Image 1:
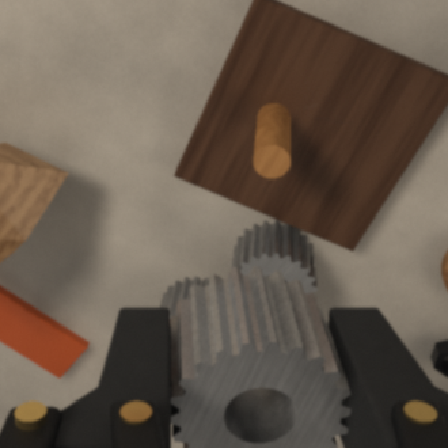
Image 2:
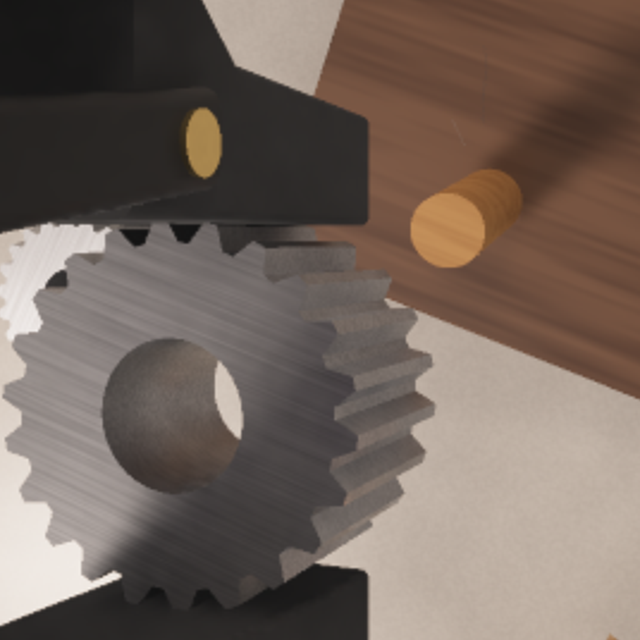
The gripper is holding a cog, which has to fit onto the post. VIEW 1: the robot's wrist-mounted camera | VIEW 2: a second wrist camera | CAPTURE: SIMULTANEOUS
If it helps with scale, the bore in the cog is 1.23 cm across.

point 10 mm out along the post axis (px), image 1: (271,177)
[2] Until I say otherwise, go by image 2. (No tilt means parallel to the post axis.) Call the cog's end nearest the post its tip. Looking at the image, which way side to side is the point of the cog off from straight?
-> Right
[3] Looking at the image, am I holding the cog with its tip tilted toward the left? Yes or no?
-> No
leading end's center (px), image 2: (274,388)
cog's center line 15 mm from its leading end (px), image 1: (255,385)
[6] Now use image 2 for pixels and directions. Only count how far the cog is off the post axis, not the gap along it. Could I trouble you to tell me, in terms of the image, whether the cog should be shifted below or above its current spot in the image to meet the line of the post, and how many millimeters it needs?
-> Above, 3.4 mm
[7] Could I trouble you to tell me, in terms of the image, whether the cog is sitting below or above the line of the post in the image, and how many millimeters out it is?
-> Below, 3.4 mm
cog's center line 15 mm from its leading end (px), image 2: (208,405)
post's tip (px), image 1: (271,162)
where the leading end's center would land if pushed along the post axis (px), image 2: (447,253)
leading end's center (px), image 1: (246,333)
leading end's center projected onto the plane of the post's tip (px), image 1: (260,161)
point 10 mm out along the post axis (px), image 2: (432,241)
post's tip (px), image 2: (447,230)
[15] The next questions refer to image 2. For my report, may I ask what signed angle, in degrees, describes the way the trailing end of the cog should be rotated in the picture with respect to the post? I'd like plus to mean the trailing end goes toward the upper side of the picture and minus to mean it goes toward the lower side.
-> -9°
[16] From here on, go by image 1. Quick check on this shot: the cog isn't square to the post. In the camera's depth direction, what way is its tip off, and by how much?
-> Away from the camera, 2°
